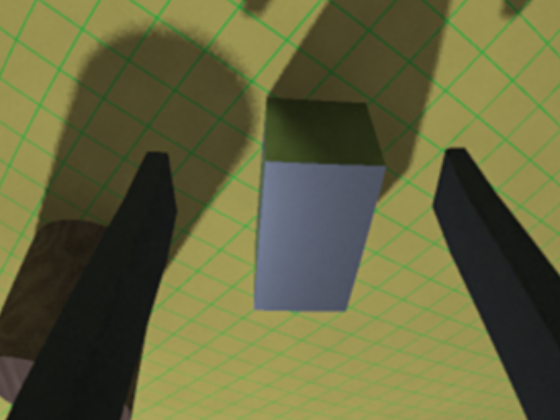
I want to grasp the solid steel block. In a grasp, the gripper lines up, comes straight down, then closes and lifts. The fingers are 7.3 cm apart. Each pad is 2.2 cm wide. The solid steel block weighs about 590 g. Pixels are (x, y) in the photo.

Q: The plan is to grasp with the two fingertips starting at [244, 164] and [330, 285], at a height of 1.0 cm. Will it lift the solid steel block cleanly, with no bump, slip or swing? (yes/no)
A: no
